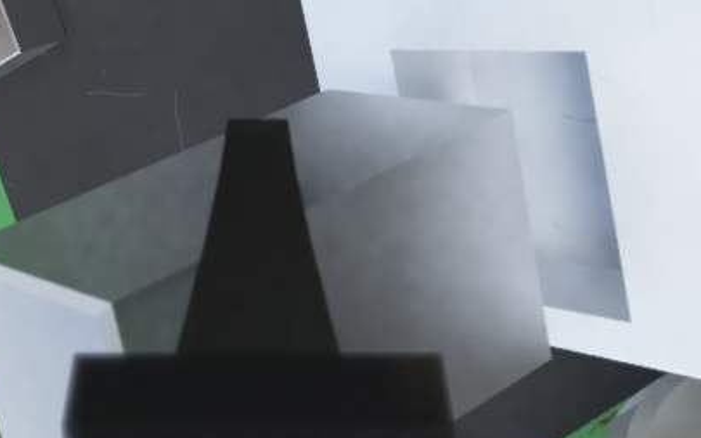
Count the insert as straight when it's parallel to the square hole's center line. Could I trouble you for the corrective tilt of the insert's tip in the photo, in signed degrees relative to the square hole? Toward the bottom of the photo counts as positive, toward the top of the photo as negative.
+2°
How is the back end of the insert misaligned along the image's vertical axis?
Tilted down
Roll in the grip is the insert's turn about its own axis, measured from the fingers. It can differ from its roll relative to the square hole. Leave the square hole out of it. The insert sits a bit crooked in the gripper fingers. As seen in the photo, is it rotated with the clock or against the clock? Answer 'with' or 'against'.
against
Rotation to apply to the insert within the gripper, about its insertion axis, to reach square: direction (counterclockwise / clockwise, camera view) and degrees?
clockwise, 17°
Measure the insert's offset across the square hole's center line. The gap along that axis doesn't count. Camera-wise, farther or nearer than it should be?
Farther
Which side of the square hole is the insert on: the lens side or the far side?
the far side
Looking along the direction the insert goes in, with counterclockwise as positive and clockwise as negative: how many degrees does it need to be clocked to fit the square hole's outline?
3°
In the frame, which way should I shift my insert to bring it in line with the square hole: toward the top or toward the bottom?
top
